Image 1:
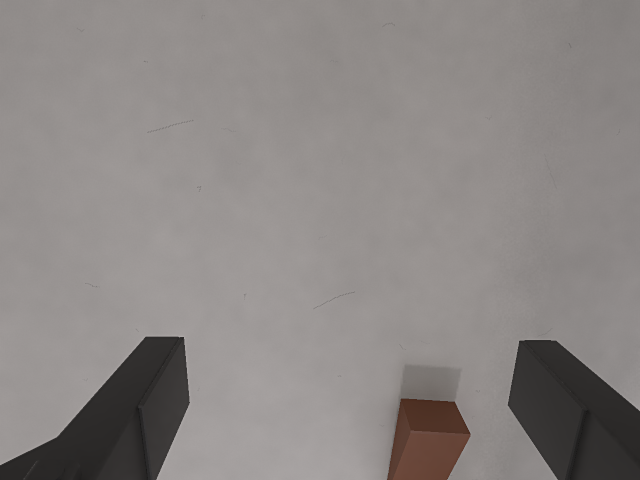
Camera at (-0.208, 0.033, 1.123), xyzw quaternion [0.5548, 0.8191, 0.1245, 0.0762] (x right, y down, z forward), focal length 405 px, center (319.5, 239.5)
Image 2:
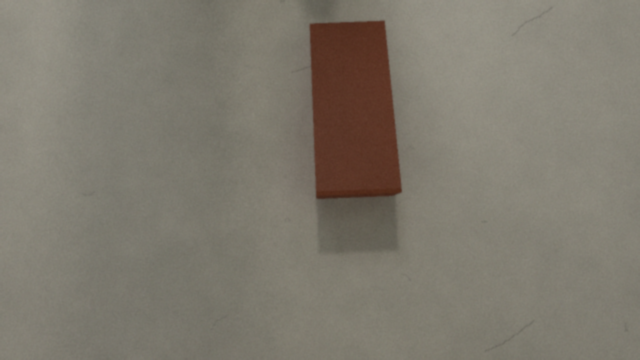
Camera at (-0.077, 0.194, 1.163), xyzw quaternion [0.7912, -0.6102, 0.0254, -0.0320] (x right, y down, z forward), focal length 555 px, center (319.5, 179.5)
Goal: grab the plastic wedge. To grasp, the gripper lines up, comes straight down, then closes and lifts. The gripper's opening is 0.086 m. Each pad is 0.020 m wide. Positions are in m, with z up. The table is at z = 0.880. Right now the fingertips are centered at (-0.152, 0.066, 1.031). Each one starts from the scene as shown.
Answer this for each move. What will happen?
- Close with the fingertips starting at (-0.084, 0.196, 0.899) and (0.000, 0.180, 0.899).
It slips out of the fingers as they lift.
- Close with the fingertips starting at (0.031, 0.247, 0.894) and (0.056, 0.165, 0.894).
The fingers miss it, and close on air.
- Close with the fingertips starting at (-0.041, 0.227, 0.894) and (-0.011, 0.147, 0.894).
It's held firmly, and lifts cleanly.
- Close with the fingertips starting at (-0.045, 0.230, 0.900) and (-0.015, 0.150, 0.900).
It's held firmly, and lifts cleanly.
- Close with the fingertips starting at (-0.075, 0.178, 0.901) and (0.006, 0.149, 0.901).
It slips out as the fingers close.
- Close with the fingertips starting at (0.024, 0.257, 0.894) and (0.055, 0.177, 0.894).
The fingers miss it, and close on air.
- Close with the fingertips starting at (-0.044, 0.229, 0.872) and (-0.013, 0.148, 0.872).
A finger hits the table on the way in.
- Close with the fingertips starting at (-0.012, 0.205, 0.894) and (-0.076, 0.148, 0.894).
A finger hits the plastic wedge on the way in.
